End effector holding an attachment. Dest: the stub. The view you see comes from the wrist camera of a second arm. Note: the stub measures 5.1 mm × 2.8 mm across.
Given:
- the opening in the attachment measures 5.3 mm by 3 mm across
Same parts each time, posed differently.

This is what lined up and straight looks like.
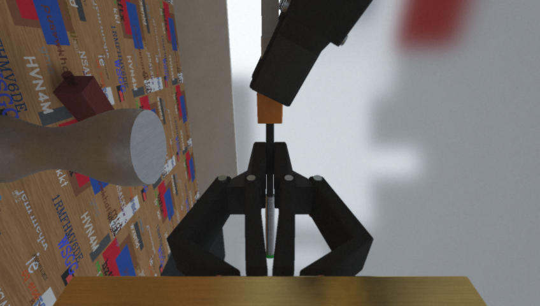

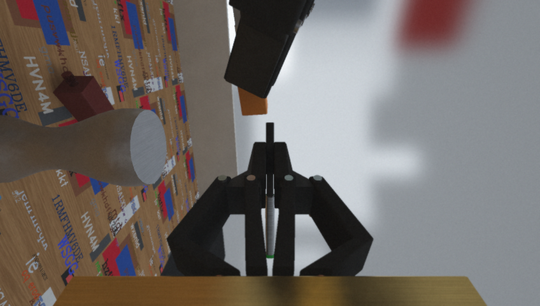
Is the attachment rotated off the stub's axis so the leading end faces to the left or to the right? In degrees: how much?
5 degrees right

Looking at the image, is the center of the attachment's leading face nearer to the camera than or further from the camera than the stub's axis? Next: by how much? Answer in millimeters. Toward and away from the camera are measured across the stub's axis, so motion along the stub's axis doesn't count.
0.2 mm nearer

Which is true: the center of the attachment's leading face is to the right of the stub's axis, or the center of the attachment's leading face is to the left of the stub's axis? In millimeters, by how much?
8.6 mm left

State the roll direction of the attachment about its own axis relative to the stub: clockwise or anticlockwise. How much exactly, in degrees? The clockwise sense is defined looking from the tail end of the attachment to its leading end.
1 degree clockwise

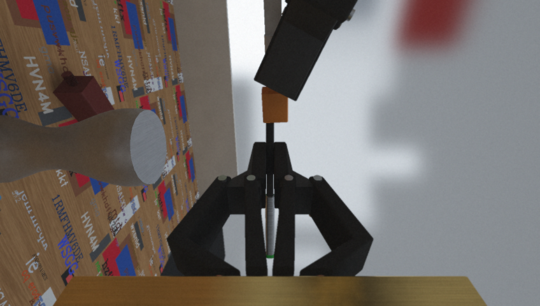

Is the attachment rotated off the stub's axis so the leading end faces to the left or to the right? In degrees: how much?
2 degrees right

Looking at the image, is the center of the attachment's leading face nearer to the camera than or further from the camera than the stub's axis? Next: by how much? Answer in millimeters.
0.2 mm nearer

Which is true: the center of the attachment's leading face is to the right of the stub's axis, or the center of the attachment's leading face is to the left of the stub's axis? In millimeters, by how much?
3.2 mm right

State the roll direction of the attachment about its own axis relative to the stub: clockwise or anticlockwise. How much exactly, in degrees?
0 degrees

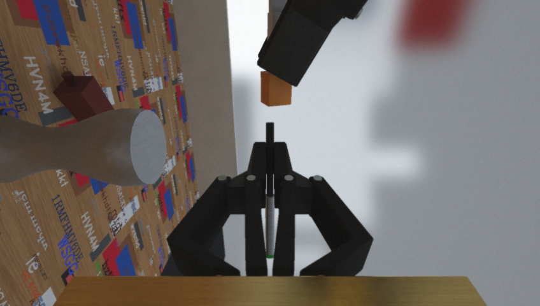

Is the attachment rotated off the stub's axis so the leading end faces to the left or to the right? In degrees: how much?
0 degrees

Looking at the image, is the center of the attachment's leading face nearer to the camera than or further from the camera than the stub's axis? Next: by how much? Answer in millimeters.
0.1 mm nearer

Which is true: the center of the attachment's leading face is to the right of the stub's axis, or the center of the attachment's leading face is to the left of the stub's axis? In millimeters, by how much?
3.3 mm right

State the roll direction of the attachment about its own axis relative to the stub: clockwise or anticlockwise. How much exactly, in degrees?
23 degrees anticlockwise
